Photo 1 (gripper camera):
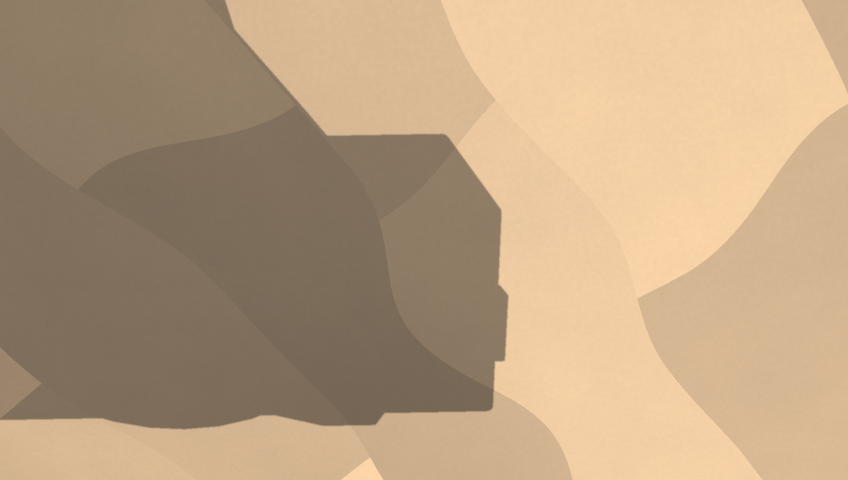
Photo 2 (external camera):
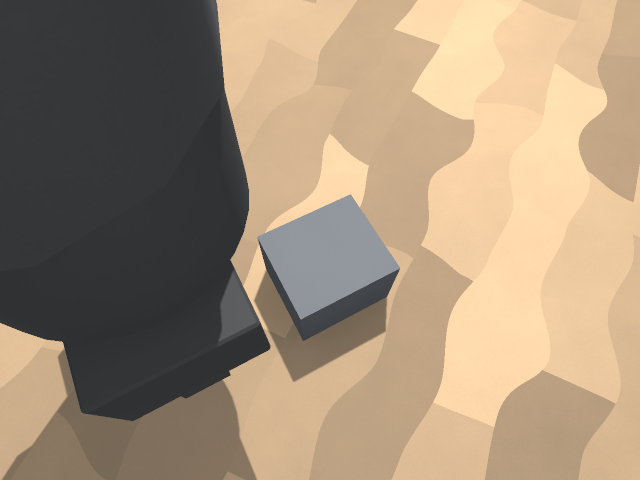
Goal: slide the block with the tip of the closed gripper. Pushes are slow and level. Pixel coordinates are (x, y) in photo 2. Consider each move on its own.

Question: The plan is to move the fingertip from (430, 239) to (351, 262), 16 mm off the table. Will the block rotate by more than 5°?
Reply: No

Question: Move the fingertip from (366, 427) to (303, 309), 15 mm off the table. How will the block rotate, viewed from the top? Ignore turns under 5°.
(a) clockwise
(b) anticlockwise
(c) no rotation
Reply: a

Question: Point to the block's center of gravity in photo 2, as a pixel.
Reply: (326, 268)

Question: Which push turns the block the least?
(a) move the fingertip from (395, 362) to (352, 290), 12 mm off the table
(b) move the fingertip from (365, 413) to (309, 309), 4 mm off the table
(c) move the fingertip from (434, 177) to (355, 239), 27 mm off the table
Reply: (c)

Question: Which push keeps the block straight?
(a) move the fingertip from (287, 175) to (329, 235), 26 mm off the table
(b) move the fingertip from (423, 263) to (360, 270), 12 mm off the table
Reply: (b)
